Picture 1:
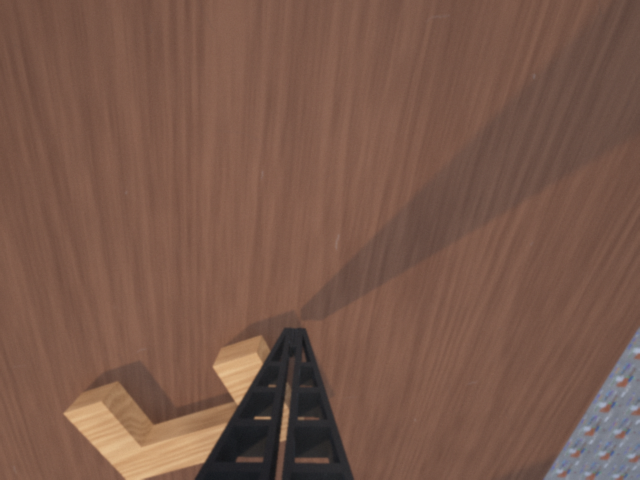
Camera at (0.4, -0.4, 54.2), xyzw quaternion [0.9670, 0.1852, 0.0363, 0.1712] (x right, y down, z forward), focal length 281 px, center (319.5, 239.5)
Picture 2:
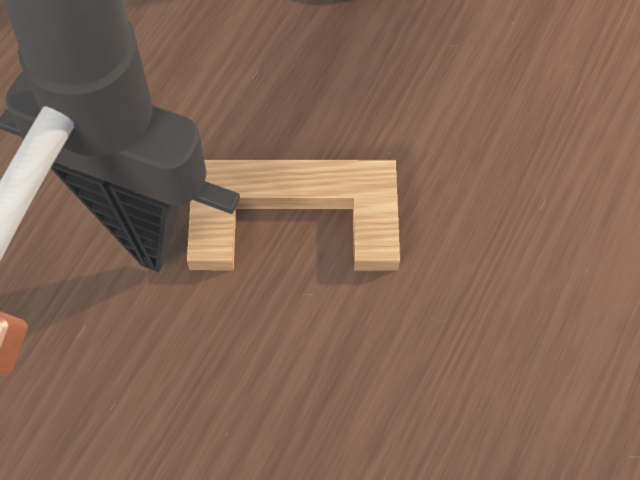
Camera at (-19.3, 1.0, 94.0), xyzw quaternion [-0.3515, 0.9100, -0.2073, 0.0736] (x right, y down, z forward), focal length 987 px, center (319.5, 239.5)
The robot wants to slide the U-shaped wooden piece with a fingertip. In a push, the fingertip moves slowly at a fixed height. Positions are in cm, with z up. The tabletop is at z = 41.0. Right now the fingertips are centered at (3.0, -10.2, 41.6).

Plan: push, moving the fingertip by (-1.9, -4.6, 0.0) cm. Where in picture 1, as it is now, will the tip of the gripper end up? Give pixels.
(238, 383)

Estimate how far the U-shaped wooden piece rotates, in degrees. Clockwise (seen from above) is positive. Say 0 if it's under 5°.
0
